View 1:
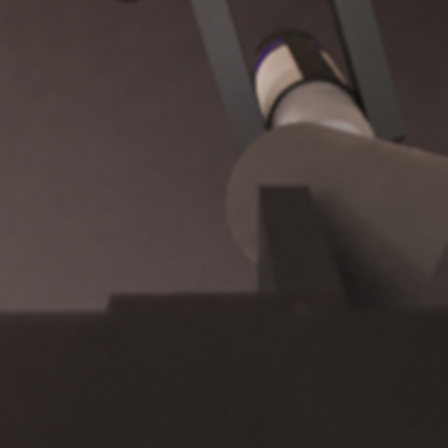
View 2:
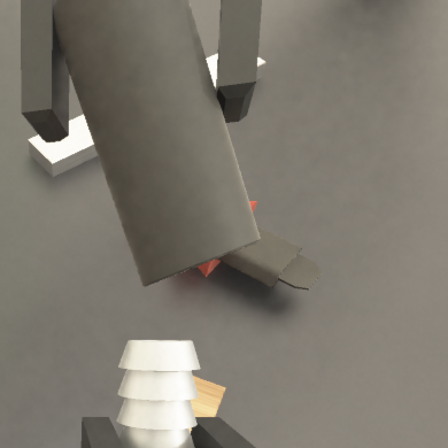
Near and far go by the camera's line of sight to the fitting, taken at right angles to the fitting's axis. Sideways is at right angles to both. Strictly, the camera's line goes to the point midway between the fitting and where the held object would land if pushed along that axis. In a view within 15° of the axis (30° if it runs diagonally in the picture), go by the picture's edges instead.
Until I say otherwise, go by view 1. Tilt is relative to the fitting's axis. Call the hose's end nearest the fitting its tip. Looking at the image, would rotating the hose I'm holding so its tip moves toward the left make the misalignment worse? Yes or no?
Yes
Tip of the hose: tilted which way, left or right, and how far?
21° to the left
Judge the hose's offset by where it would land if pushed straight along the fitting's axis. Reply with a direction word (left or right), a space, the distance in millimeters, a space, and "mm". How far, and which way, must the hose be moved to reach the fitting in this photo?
right 6.0 mm
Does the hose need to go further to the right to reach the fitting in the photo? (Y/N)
Y
